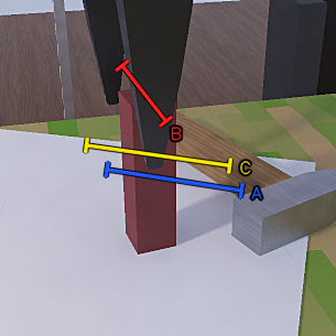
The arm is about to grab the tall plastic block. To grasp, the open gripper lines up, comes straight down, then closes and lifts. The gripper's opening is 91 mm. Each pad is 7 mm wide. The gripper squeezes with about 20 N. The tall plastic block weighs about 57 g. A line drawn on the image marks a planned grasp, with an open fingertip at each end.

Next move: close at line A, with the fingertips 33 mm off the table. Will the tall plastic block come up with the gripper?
No.
